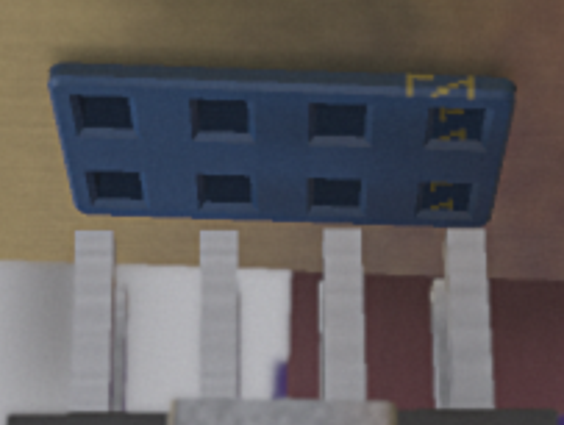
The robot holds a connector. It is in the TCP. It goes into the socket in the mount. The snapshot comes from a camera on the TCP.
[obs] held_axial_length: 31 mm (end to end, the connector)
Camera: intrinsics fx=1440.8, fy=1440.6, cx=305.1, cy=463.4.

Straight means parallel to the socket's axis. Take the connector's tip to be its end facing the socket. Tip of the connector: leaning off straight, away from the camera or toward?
Toward
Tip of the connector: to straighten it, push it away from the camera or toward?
Away
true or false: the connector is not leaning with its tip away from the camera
true
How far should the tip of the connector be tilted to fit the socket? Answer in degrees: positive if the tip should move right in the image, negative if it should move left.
+3°
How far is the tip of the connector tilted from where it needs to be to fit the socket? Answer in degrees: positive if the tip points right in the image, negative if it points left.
-3°
